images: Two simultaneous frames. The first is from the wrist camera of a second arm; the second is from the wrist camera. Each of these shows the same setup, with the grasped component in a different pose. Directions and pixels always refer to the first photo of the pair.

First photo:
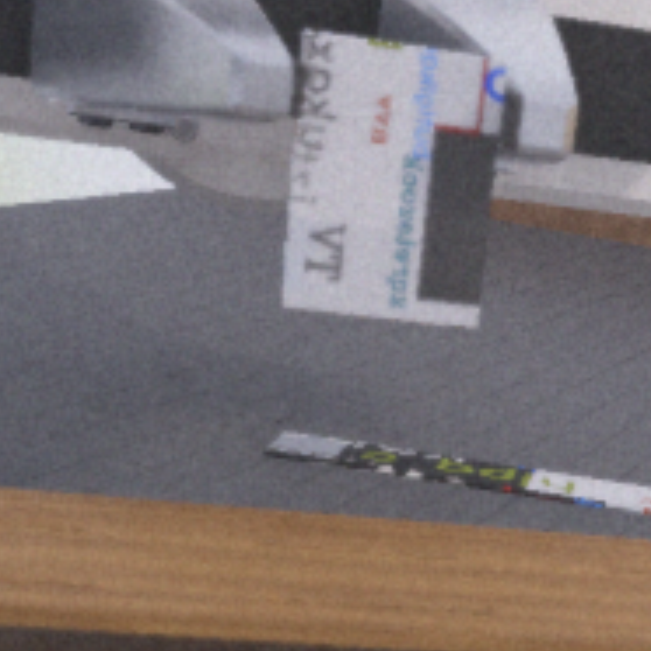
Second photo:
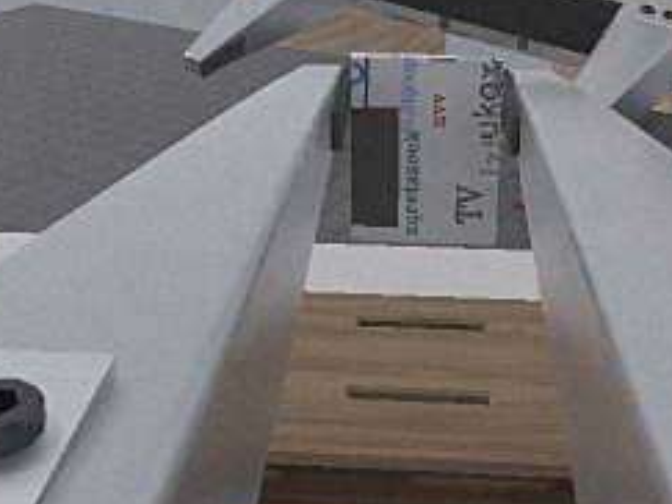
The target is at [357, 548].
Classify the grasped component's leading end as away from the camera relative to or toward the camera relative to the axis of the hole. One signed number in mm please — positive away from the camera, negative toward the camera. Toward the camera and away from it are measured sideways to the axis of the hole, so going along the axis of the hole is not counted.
0.0

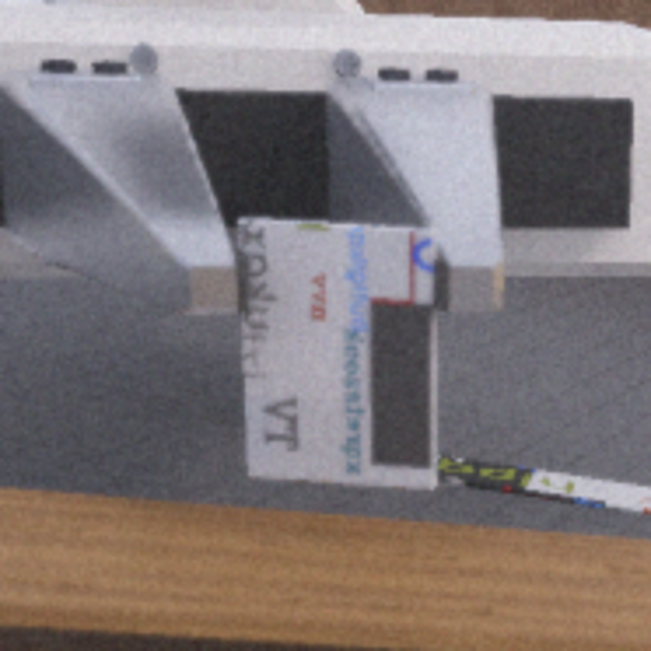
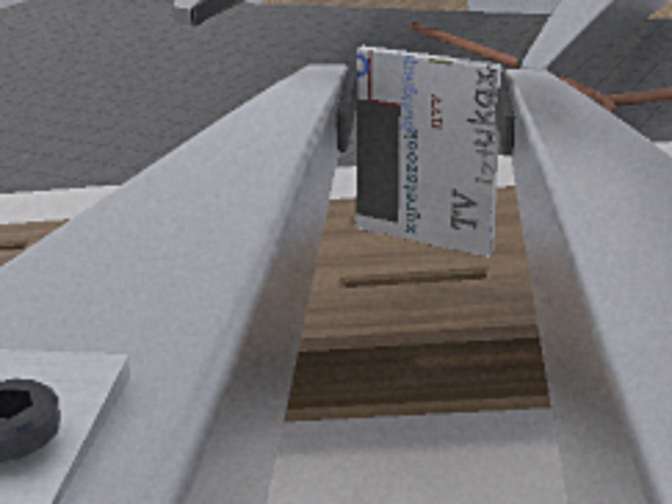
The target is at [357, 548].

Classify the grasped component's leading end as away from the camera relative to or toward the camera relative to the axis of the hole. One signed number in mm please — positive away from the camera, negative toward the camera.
+1.9

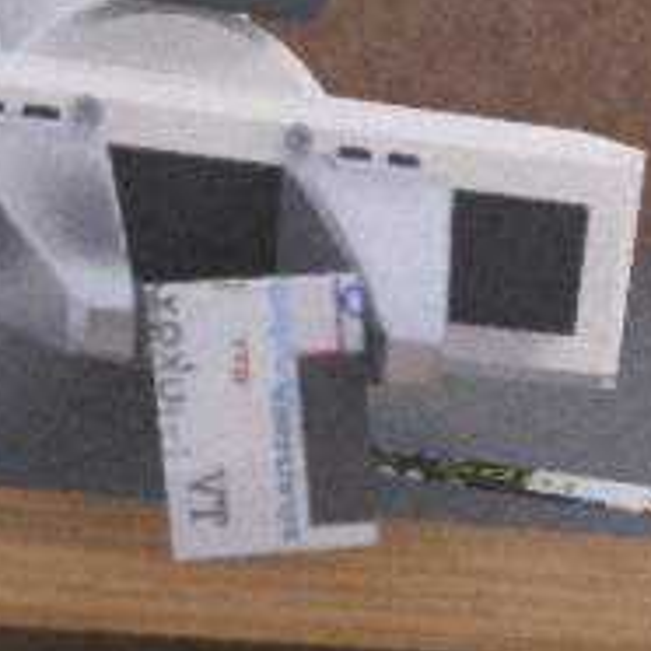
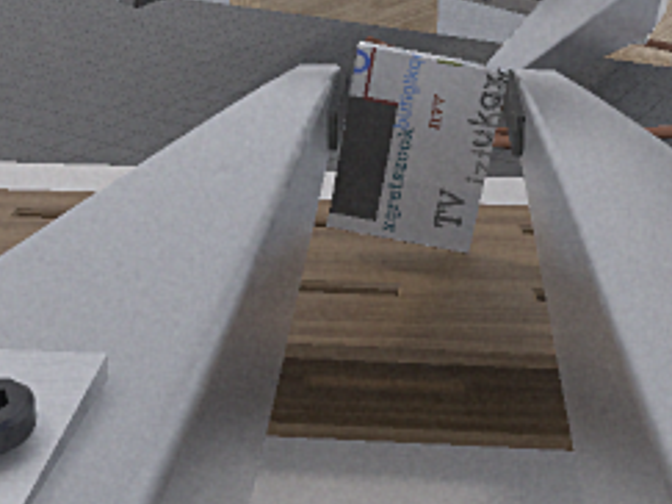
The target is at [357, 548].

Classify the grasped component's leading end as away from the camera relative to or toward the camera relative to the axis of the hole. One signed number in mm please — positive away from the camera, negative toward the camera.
-14.8

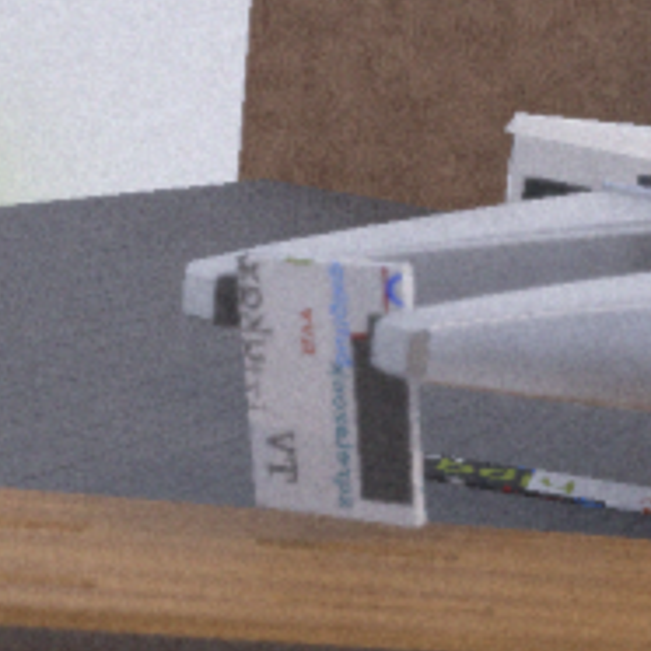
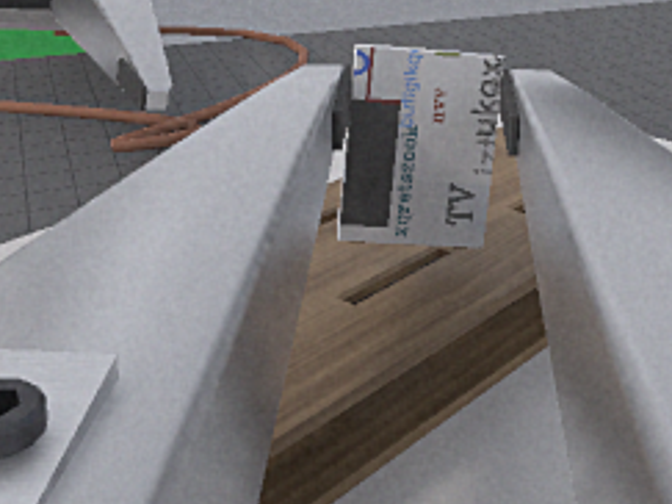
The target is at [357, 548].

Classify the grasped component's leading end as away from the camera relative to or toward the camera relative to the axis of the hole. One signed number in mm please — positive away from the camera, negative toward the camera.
-0.4

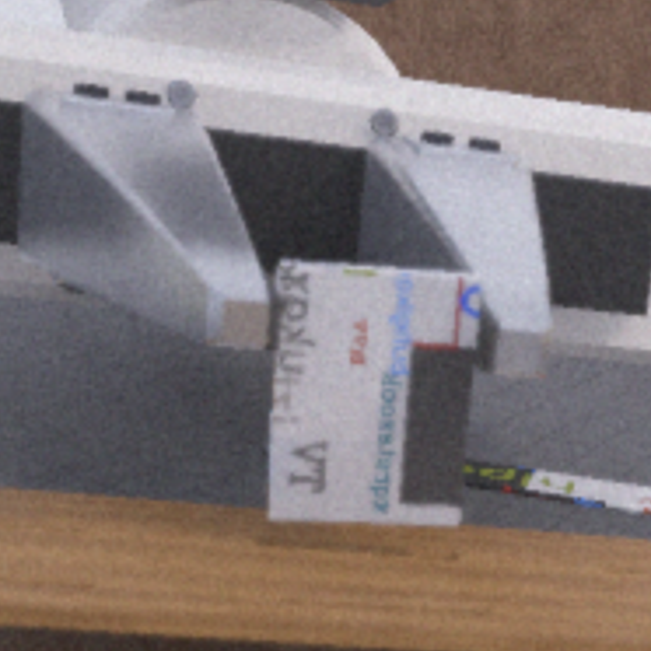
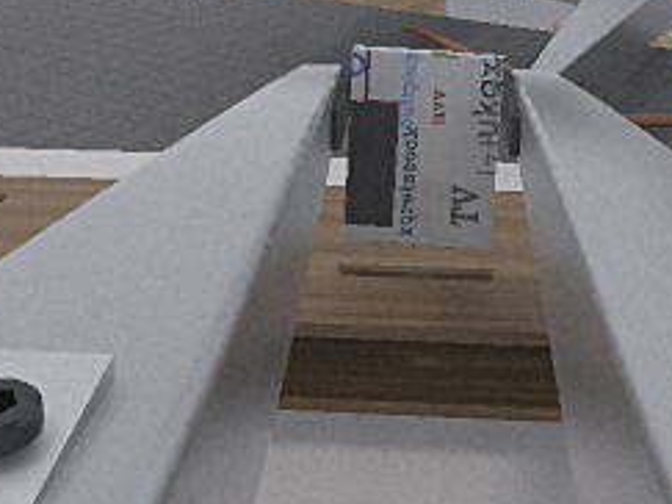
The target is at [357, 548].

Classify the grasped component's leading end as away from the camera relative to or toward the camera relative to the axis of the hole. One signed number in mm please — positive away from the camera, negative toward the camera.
-2.0

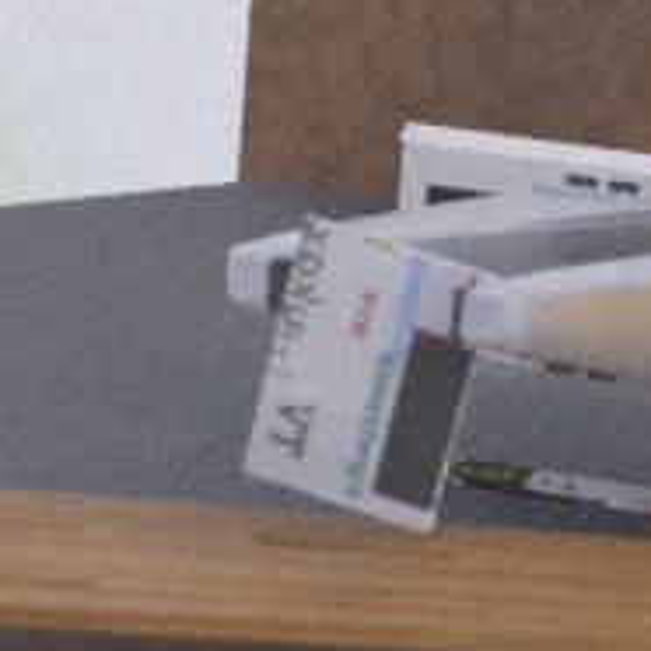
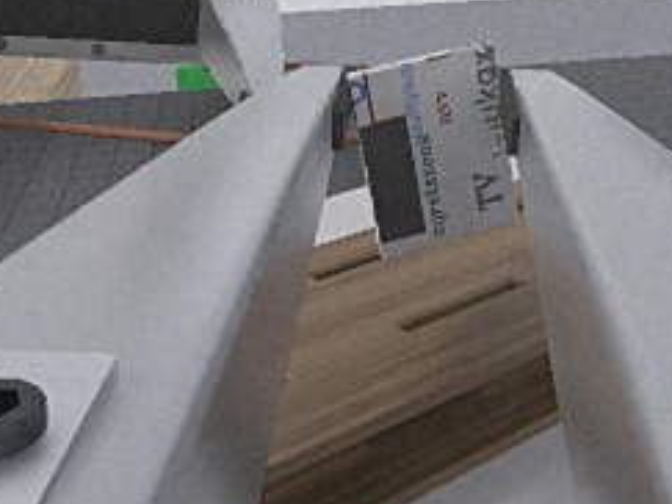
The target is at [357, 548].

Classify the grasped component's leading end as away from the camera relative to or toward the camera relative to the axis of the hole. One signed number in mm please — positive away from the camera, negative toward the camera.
-7.9
